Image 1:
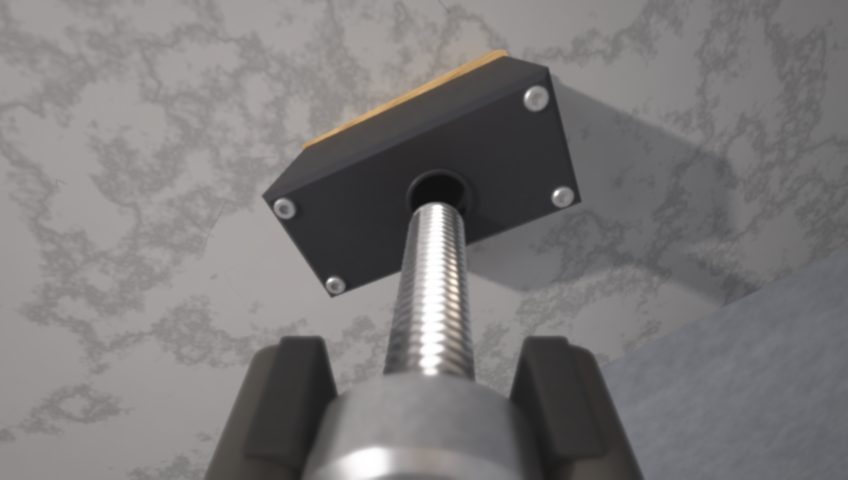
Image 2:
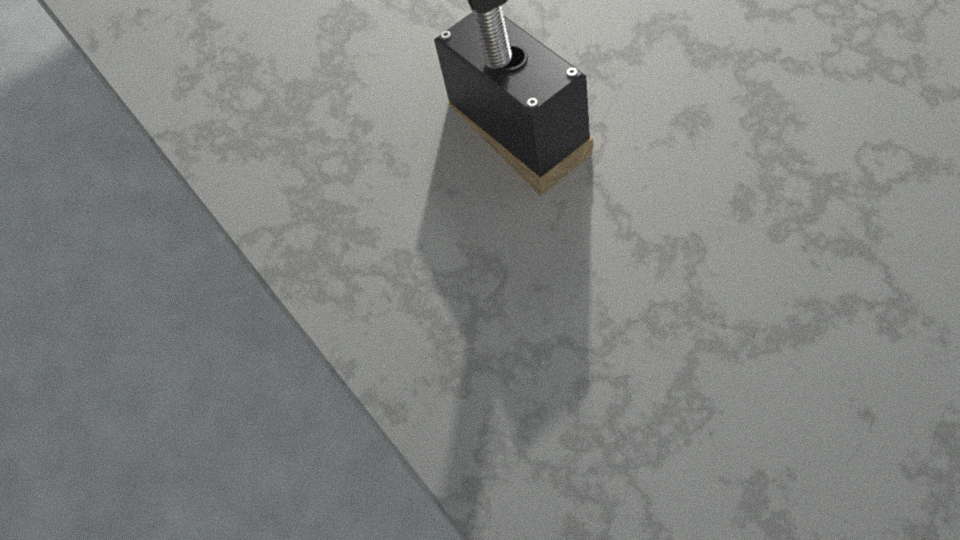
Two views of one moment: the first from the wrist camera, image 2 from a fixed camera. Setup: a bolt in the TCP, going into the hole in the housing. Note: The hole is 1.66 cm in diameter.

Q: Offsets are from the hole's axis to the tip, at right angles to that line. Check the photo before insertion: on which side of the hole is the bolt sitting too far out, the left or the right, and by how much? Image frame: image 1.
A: The left, 1.8 mm
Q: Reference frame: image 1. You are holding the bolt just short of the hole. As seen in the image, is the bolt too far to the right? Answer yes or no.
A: No
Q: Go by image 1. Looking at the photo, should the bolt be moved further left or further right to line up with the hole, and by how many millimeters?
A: Further right, 1.8 mm
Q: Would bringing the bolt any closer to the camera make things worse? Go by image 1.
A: No
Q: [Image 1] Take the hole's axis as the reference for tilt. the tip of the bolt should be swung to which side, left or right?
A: left
